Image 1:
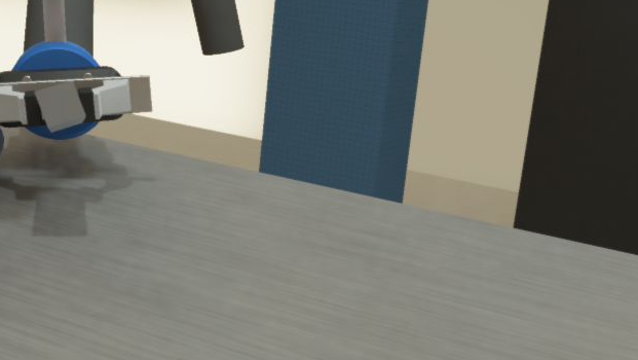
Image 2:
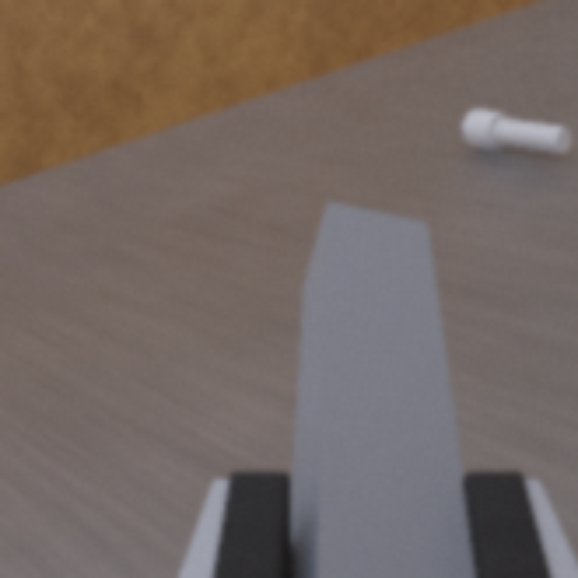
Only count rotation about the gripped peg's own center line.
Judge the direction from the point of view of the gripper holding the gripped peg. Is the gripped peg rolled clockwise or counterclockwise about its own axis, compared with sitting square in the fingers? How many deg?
14° clockwise

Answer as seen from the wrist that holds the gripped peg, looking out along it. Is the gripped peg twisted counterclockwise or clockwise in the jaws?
Clockwise

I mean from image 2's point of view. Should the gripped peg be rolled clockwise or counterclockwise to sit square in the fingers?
Counterclockwise

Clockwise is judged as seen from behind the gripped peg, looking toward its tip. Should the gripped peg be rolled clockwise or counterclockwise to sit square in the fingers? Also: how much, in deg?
14° counterclockwise

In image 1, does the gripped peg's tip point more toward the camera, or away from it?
Toward

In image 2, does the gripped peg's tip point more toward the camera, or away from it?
Away
